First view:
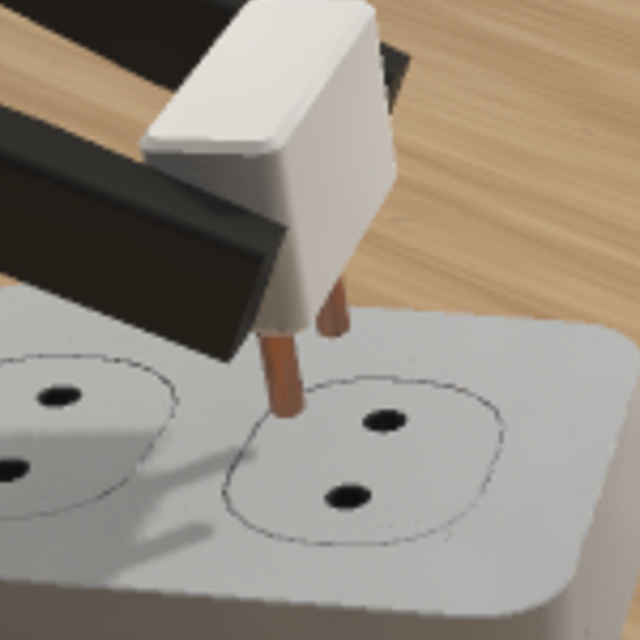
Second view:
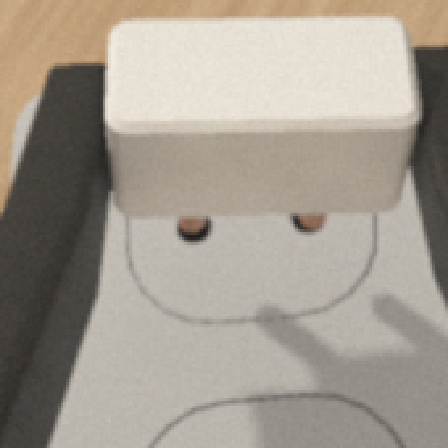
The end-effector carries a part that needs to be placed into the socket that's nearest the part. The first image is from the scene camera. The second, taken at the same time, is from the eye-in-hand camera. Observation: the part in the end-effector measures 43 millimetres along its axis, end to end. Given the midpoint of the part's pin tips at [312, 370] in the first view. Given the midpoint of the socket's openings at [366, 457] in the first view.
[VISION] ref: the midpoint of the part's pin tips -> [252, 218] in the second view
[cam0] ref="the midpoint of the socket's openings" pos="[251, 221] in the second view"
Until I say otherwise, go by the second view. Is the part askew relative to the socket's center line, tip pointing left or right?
Left
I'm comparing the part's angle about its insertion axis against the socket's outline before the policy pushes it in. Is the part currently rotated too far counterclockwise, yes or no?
No.
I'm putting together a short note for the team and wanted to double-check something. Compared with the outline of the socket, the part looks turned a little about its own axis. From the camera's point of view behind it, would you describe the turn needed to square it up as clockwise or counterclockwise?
Counterclockwise
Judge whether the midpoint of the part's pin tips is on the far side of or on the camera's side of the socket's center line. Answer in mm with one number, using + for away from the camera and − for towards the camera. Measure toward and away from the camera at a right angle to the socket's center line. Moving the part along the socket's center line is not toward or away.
-6.3
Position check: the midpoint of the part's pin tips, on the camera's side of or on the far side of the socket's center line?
Camera's side
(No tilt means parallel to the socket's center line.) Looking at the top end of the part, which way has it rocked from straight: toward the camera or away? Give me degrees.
Toward the camera, 3°
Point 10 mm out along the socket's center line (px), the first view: [362, 391]
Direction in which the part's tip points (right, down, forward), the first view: [0.05, 0.84, 0.54]
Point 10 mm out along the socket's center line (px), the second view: [249, 190]
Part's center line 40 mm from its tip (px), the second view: [261, 80]
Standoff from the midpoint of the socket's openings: 12.5 mm
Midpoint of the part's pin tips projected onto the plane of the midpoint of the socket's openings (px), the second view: [254, 258]
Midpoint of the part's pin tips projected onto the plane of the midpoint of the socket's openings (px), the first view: [319, 454]
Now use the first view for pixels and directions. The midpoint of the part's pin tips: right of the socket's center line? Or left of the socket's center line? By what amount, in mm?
Left, 6.1 mm
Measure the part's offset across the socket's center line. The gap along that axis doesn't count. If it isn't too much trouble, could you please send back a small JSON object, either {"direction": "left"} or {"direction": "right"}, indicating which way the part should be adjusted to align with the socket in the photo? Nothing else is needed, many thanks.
{"direction": "right"}
